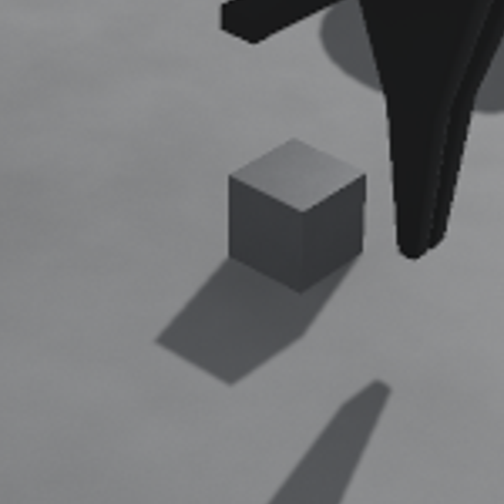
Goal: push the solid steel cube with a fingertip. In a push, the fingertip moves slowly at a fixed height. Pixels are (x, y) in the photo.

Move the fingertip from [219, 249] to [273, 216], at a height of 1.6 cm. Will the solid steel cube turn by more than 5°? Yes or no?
No
